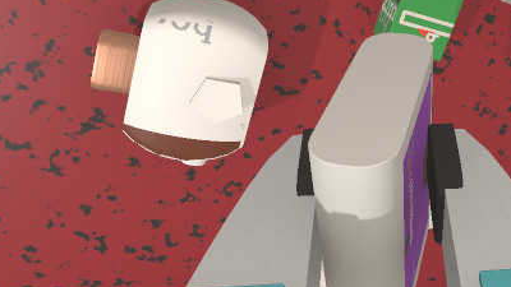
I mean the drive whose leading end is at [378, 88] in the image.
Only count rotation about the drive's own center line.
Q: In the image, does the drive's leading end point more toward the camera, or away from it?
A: Toward

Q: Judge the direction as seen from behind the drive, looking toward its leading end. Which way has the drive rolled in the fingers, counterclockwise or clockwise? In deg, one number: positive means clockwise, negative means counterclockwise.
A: -15

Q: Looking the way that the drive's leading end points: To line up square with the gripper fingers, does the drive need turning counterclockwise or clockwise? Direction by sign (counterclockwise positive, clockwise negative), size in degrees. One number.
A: -15
